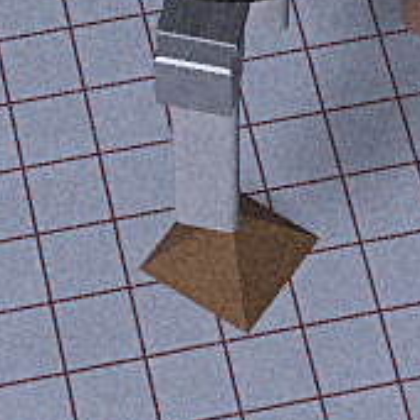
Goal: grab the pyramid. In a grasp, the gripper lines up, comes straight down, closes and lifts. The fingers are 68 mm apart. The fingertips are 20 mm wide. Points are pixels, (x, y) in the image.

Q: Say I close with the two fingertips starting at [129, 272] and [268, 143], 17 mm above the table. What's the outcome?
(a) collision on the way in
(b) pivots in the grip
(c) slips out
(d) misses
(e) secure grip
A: c
